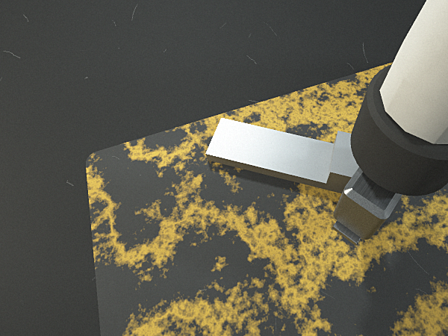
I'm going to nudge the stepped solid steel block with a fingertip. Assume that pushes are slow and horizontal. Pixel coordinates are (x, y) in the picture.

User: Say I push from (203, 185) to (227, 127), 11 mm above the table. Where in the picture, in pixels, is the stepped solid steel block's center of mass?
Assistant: (301, 156)

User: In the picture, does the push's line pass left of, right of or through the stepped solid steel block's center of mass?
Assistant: Left of it

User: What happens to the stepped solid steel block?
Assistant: It slides, and turns clockwise by about 25° (seen from above).
